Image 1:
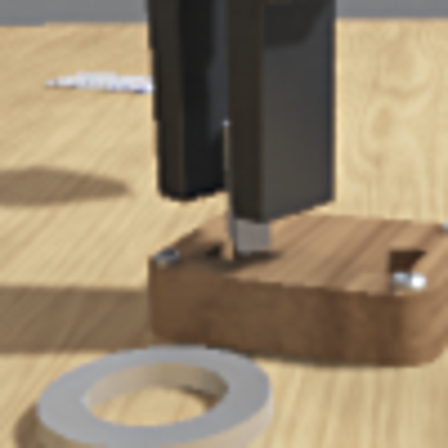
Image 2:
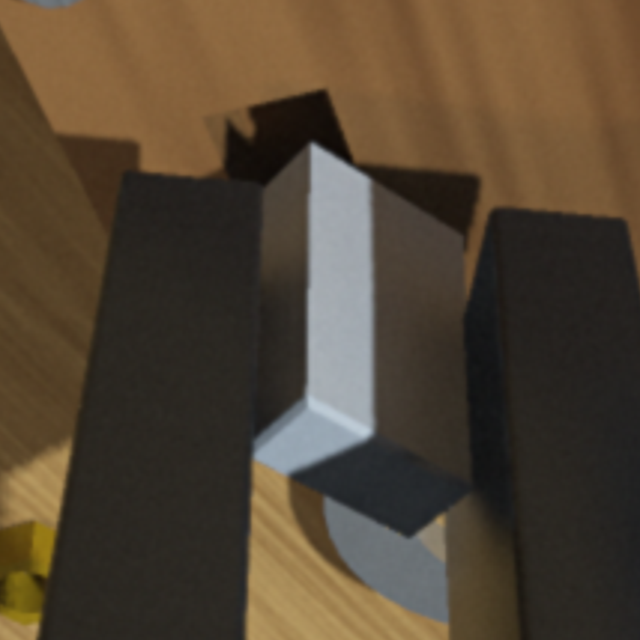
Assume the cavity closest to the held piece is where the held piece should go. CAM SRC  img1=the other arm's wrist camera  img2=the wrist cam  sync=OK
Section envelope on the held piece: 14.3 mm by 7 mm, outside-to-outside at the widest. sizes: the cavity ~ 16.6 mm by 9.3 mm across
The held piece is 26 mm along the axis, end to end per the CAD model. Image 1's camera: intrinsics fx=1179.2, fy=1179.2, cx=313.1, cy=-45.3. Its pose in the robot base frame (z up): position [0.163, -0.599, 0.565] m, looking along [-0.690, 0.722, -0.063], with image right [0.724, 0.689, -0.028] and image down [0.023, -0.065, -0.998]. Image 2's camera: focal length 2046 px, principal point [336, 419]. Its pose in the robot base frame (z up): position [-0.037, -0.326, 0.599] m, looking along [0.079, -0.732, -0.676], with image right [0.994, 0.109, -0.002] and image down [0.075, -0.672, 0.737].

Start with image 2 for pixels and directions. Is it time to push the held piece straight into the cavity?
Not yet. Turn the held piece 35° clockwise, as seen from its back end. Move the held piece 4 mm left and 1 mm to the near side. Then push it straight in.
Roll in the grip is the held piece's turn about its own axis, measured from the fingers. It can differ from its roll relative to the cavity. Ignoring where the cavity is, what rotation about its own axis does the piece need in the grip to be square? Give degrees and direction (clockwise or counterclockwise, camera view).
31° counterclockwise
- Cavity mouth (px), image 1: [236, 246]
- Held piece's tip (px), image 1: [248, 242]
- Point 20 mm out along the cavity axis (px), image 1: [233, 157]
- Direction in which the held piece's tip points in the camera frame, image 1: [0.03, 1.00, 0.06]
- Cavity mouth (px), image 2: [298, 187]
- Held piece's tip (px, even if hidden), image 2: [358, 214]
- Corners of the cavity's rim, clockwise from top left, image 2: [201, 117], [326, 87], [389, 253], [272, 278]
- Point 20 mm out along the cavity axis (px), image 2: [294, 382]
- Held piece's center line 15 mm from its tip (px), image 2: [359, 359]
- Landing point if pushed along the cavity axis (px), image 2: [357, 197]
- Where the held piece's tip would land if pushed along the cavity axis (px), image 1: [248, 250]
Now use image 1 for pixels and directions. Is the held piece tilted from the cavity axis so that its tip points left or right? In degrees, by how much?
0°
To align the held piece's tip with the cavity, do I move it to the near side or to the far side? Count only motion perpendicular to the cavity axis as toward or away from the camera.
Far side
